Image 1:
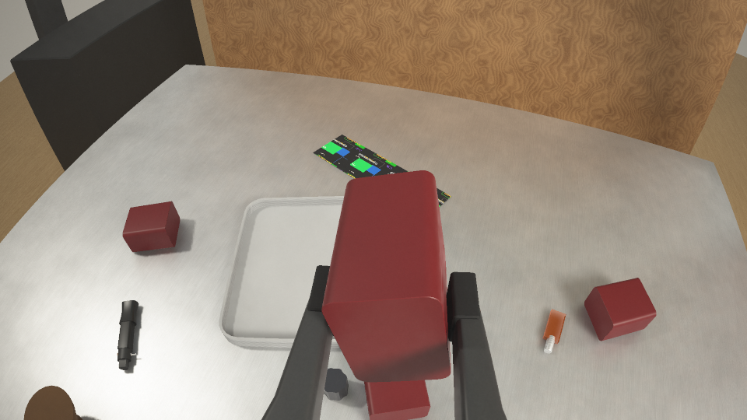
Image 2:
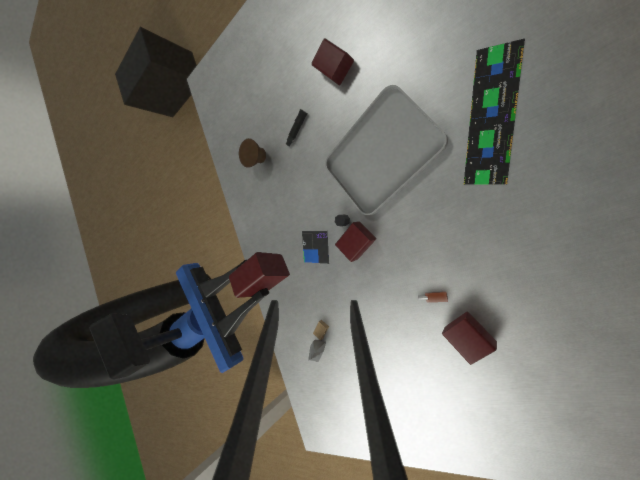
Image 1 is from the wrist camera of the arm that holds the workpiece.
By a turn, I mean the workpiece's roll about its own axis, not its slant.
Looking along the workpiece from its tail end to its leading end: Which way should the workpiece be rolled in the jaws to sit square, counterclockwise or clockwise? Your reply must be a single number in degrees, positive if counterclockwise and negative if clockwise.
-11
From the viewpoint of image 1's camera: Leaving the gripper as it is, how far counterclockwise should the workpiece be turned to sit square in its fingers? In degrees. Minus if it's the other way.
-11
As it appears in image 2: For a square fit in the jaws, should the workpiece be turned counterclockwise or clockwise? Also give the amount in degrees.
counterclockwise, 11°
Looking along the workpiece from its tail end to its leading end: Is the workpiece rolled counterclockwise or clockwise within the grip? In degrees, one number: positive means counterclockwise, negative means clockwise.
11
